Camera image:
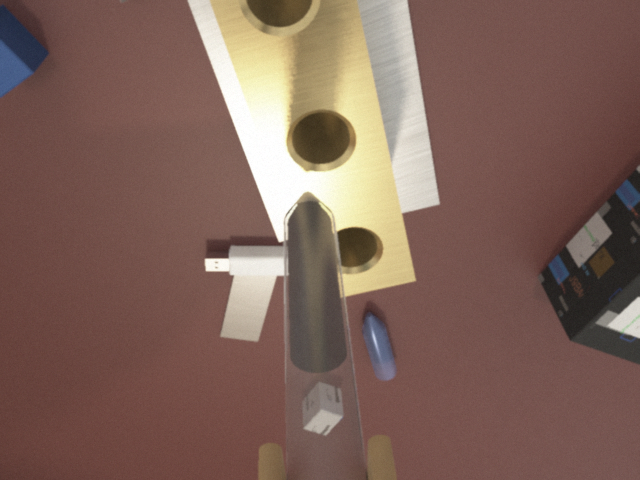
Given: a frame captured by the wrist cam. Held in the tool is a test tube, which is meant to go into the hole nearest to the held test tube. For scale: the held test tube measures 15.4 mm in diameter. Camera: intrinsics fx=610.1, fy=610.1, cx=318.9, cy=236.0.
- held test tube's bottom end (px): [307, 196]
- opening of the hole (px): [321, 141]
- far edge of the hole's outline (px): [323, 167]
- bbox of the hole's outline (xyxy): [292, 115, 350, 167]
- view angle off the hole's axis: 29°
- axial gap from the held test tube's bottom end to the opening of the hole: 0.83 cm
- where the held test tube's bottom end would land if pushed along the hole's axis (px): [306, 181]

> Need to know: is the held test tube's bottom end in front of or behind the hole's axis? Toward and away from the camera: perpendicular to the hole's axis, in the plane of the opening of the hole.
behind

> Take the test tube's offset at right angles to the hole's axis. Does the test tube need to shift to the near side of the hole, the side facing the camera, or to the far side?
near

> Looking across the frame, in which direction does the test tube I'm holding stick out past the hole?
To the left.
